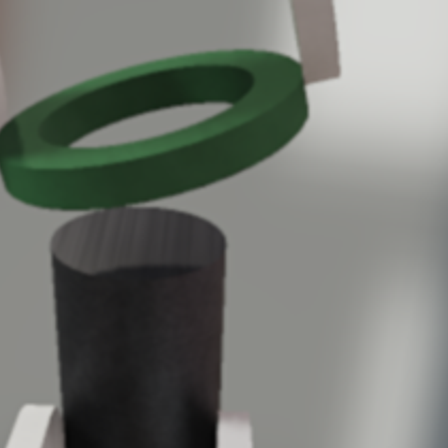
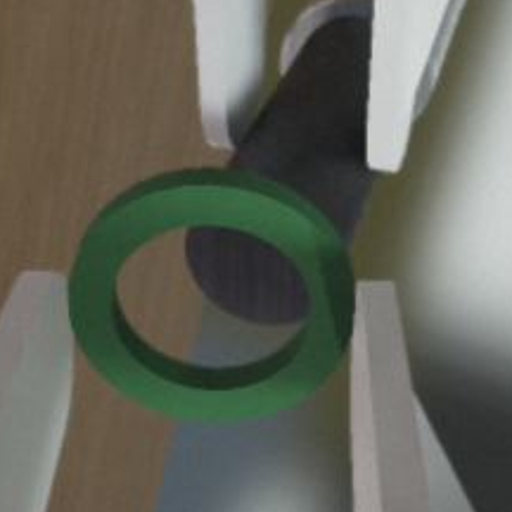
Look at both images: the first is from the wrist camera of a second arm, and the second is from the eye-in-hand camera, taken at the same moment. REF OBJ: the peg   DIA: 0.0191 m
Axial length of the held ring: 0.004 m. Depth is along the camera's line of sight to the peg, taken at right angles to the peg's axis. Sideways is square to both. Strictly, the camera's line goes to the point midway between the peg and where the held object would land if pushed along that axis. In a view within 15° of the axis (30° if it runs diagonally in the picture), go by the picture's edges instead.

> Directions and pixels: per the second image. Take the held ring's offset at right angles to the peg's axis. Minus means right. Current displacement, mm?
3.1 mm
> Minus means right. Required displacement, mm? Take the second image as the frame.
-3.1 mm
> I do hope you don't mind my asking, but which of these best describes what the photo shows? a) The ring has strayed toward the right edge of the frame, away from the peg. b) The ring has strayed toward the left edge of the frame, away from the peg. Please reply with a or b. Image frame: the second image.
b
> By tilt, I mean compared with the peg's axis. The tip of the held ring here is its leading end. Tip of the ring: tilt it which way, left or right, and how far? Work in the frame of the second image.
12.4° to the right
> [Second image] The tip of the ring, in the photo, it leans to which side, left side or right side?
left
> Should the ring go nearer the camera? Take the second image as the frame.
No
